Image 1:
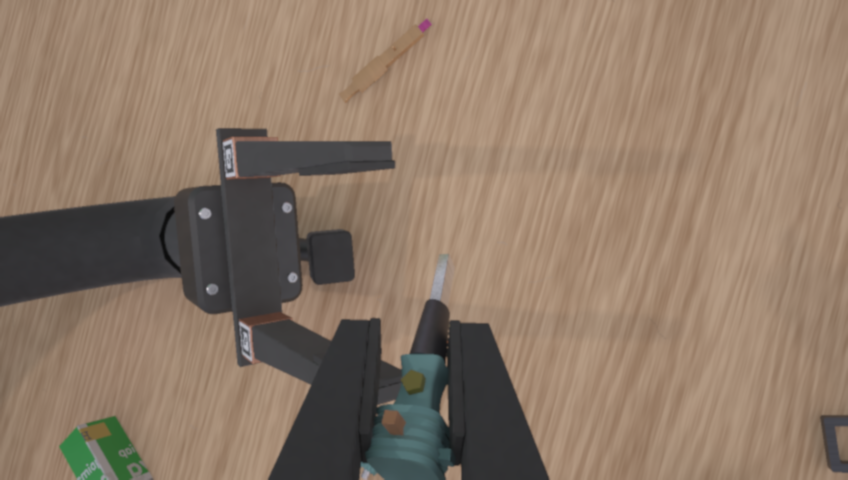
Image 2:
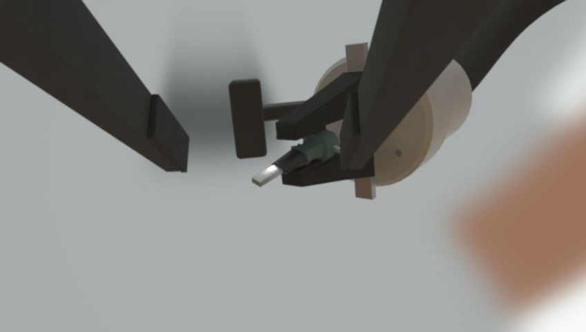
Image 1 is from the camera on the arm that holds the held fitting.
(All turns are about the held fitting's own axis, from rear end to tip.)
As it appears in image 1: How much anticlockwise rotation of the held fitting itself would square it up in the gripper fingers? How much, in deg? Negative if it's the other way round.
-18
